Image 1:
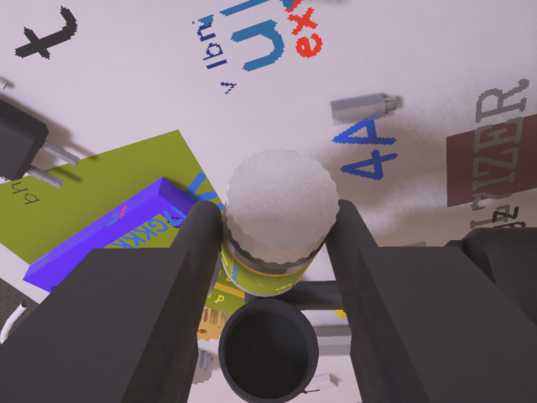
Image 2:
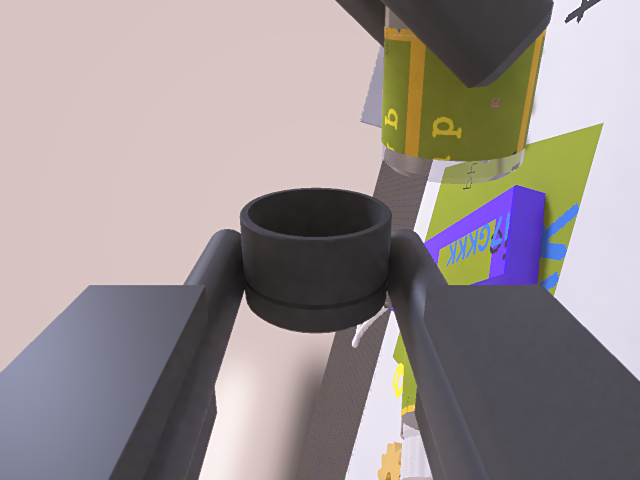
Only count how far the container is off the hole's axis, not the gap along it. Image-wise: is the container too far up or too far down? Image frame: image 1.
Too far up
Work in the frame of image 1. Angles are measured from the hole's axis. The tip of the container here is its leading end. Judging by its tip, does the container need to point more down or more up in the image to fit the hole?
down
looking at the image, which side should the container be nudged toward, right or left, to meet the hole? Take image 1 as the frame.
right
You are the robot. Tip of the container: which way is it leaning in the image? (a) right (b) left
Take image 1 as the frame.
b
